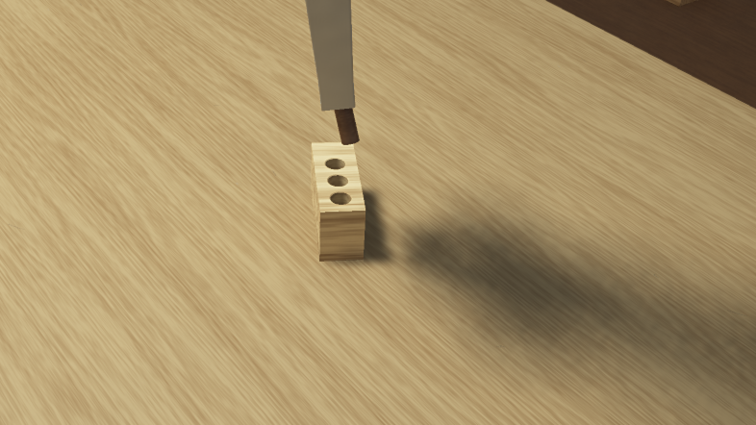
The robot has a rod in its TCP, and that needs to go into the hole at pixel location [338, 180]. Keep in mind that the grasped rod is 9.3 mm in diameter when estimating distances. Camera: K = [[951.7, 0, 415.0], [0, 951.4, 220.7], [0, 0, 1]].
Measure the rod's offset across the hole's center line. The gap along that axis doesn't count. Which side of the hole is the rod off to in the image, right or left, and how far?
Right, 6.0 mm
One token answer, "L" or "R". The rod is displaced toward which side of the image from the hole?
R
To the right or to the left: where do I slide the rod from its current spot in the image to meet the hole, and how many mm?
To the left, 6.0 mm
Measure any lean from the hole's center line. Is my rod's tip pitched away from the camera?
No.
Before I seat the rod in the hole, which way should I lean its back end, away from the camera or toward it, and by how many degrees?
Toward the camera, by 16 degrees.
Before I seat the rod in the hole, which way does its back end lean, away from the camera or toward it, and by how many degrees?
Away from the camera, by 16 degrees.
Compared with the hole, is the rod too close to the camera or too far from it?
Too close
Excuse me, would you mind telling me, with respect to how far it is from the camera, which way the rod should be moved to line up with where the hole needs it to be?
Farther from the camera
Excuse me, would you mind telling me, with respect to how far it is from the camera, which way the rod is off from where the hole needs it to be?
Too near the camera
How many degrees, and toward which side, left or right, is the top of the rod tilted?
14 degrees, left
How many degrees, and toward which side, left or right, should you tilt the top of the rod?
14 degrees, right
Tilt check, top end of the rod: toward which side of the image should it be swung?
Right
